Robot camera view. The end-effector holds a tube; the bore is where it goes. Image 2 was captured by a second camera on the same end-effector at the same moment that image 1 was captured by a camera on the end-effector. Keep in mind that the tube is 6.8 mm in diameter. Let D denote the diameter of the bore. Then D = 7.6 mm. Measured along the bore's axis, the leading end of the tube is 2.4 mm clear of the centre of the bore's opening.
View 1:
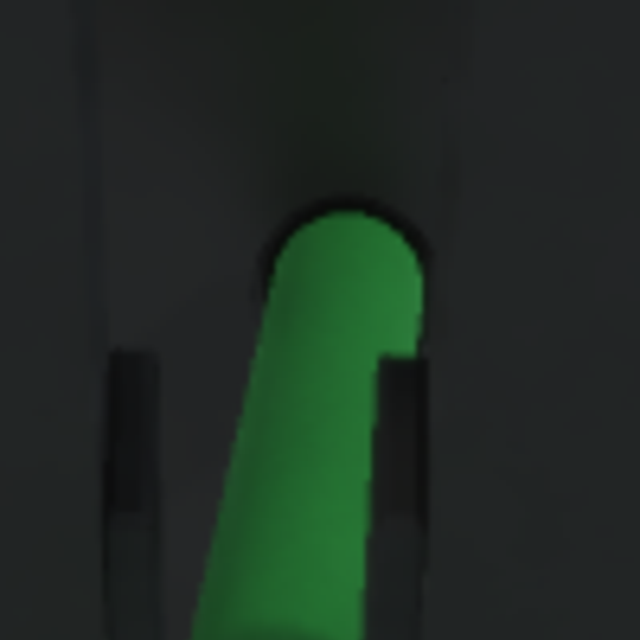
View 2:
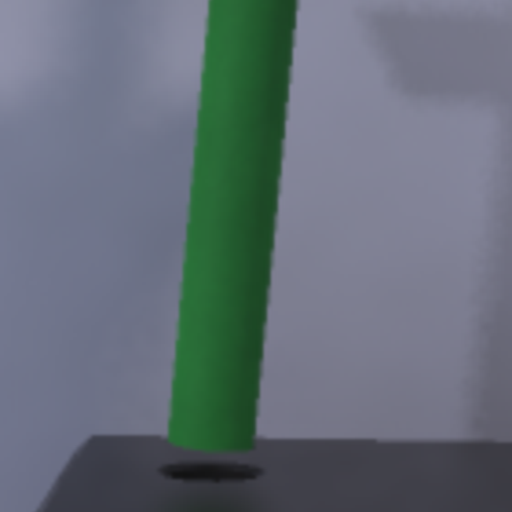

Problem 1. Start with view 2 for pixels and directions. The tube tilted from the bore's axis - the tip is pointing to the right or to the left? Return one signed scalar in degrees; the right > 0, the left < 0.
-5
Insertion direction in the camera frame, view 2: [-0.02, 0.99, 0.14]
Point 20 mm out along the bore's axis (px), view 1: [350, 481]
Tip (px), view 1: [347, 292]

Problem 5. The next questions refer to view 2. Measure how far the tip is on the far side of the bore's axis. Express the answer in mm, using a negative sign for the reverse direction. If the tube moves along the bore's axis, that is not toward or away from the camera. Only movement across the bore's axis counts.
-1.0
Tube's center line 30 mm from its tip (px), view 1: [292, 586]

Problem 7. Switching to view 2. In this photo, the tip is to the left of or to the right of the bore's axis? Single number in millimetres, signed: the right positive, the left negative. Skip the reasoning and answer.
-0.1

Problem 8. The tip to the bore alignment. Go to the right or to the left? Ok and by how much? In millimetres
Right, 0.1 mm
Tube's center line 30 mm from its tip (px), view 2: [247, 60]
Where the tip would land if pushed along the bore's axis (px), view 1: [347, 272]
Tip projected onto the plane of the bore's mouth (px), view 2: [210, 473]
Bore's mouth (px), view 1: [345, 294]

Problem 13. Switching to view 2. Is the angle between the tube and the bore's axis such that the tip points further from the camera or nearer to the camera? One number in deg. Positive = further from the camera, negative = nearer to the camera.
0
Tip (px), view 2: [210, 443]
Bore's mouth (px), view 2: [210, 471]
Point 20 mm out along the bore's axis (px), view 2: [214, 218]
